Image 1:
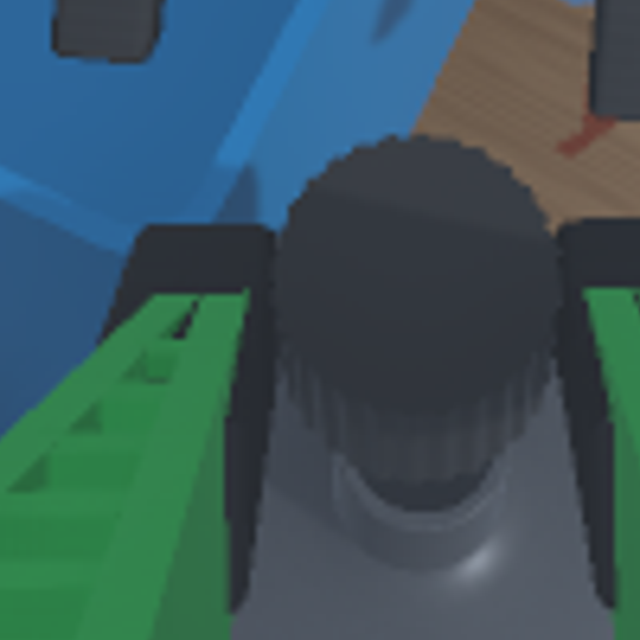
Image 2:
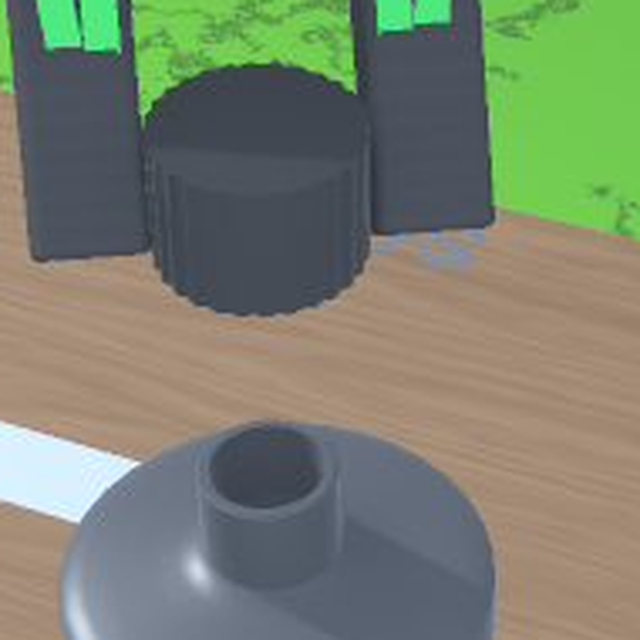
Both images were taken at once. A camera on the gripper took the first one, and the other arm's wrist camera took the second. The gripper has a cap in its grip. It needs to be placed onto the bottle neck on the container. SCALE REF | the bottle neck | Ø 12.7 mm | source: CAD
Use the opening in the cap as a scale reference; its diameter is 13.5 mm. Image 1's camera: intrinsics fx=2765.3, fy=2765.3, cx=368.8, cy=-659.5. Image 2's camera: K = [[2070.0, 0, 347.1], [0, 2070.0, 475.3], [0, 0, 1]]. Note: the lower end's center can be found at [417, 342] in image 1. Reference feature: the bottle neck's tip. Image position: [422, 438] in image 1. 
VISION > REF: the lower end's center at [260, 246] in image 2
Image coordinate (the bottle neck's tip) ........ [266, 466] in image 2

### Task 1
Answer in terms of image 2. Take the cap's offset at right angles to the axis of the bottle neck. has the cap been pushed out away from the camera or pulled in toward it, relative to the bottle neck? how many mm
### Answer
pushed out away from the camera, 2 mm

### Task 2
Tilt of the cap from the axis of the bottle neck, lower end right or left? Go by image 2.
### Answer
left

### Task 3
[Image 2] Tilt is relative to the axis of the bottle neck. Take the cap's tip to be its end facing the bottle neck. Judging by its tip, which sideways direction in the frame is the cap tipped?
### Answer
Left

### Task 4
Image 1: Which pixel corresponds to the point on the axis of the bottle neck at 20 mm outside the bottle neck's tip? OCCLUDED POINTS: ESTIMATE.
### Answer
[433, 331]

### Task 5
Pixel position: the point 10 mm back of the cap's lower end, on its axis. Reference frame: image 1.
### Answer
[416, 281]

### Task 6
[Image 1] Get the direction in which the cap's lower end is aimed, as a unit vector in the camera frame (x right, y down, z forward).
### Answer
[0.02, 0.65, 0.76]

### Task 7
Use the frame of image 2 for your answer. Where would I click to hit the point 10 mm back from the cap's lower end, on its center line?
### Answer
[257, 145]

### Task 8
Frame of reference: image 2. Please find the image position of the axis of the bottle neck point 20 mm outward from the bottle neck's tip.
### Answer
[251, 292]

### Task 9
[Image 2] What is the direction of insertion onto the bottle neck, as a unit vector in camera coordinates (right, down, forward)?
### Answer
[0.04, 0.71, 0.70]

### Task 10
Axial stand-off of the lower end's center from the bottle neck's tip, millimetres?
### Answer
23 mm

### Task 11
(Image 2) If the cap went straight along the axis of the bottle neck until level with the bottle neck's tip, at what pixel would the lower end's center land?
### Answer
[277, 450]

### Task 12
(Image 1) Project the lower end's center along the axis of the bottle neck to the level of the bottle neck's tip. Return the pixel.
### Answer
[406, 465]
